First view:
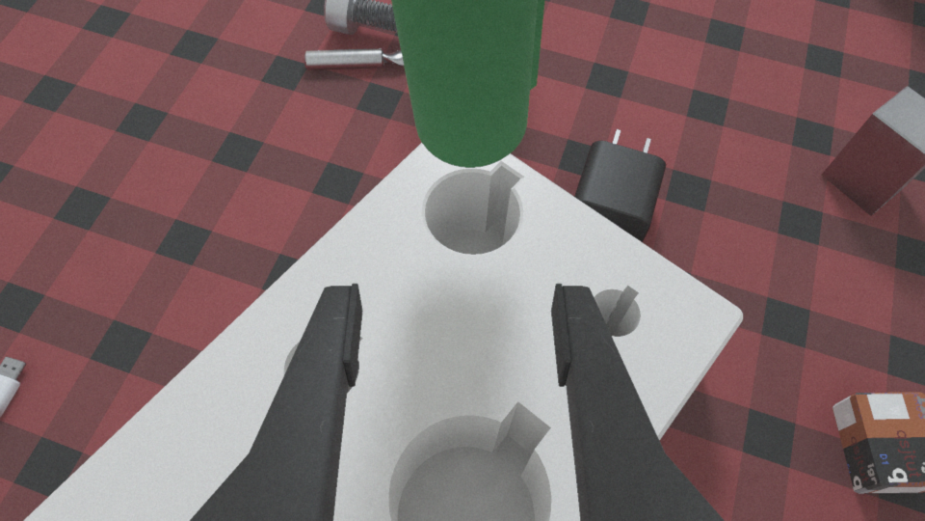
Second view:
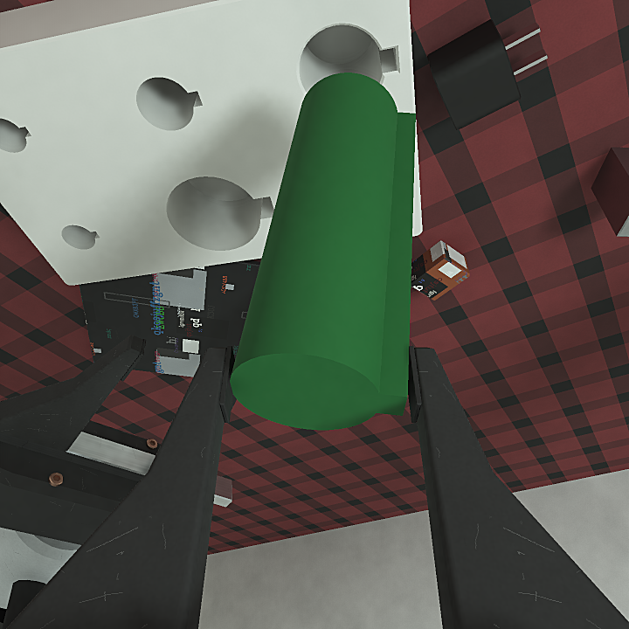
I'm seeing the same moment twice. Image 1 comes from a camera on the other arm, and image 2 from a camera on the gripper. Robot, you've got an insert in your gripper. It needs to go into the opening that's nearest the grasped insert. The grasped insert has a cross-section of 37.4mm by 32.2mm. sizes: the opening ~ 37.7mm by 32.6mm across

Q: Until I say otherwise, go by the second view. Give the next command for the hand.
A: Tilt the insert's rear end 7 deg to the right and 2 deg toward the viewer, pivoting on its tip. Roll it 11 deg anticlockwise, as seen from its rear end. Shift the insert 2 mm to the left and 4 mm away from the viewer. Then slide it straight in.
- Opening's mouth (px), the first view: [472, 210]
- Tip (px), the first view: [471, 117]
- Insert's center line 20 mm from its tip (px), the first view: [469, 76]
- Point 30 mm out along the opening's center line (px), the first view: [476, 159]
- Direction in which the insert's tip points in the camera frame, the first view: [0.05, 0.35, 0.93]
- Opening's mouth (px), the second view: [341, 71]
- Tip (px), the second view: [348, 120]
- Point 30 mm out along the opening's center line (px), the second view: [343, 111]
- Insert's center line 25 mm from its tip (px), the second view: [341, 168]
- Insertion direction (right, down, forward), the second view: [0.00, -0.77, 0.64]
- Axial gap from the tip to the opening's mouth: 44 mm
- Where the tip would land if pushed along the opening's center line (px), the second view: [344, 59]
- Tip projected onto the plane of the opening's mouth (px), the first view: [467, 199]
